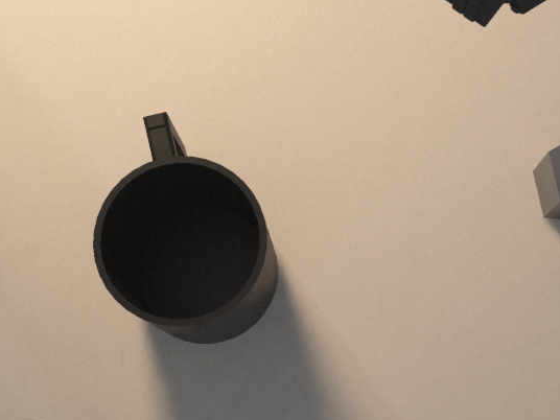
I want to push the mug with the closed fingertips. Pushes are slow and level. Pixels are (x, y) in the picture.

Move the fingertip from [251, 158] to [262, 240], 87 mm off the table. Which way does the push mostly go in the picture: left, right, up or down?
down

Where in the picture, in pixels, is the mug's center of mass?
[194, 249]

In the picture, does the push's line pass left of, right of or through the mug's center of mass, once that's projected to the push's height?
Right of it

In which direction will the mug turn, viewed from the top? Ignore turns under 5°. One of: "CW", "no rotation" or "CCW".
CW
